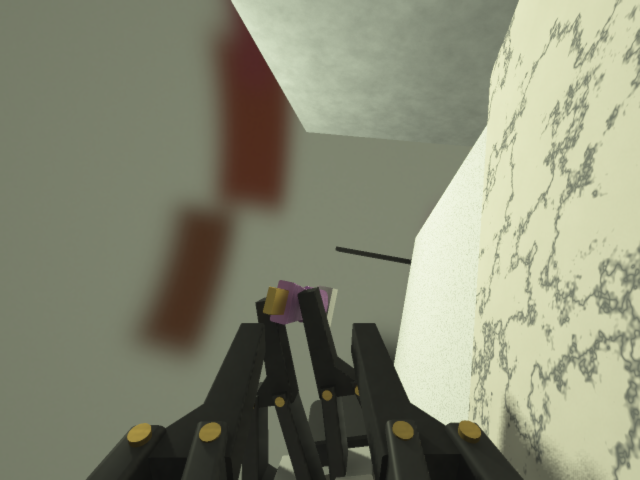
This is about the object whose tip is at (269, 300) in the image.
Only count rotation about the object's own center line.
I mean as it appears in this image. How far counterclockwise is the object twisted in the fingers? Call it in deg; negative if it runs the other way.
-23
